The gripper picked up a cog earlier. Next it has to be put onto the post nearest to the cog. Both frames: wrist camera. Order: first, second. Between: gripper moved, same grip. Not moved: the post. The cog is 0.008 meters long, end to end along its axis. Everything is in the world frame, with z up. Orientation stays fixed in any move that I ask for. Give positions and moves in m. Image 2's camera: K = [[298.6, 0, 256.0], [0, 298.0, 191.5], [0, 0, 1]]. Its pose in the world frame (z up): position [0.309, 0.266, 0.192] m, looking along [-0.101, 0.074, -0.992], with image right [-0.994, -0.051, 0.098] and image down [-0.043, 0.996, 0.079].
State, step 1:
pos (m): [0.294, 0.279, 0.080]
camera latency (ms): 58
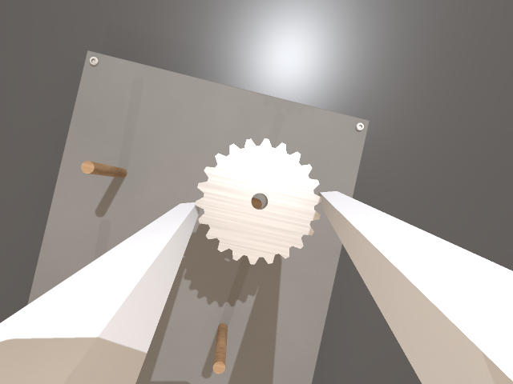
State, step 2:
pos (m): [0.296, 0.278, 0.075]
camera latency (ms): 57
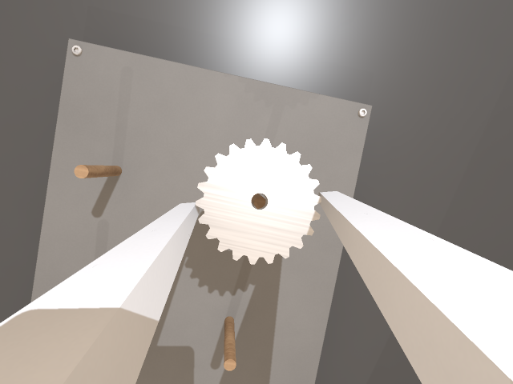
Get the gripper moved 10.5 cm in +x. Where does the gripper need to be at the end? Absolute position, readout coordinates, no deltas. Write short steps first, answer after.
Now at [0.296, 0.278, 0.075]
Move by [0.105, 0.000, 0.000]
x: 0.296 + 0.105 = 0.401
y: 0.278 + 0.000 = 0.278
z: 0.075 + 0.000 = 0.075
Final answer: [0.401, 0.278, 0.075]

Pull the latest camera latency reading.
57 ms

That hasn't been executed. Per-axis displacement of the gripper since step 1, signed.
[0.002, -0.001, -0.005]
